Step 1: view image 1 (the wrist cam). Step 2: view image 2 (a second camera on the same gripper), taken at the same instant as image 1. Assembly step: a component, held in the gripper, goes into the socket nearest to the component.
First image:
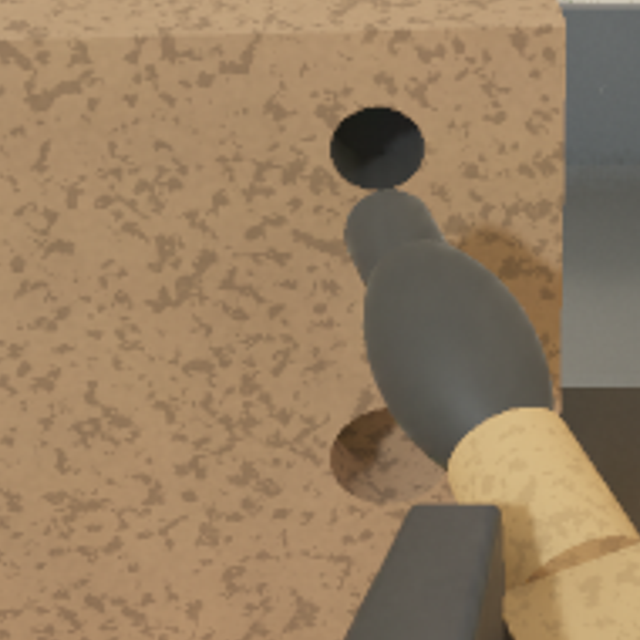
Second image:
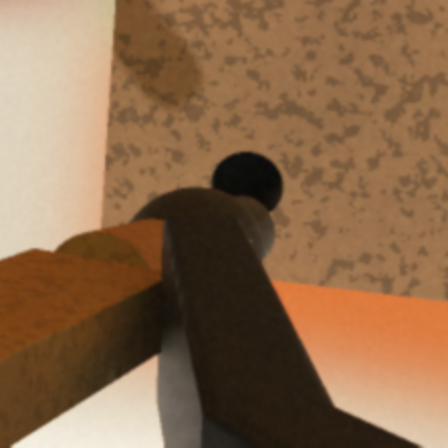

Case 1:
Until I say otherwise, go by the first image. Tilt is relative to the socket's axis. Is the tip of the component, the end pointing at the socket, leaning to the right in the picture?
No
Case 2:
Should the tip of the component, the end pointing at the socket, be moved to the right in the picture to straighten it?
Yes
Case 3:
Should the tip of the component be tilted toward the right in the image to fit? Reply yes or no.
yes
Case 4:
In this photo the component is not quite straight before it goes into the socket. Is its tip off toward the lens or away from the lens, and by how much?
Toward the lens, 13°
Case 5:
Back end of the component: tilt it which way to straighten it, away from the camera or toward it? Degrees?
Toward the camera, 13°
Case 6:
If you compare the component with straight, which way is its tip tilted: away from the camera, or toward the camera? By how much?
Toward the camera, 13 degrees
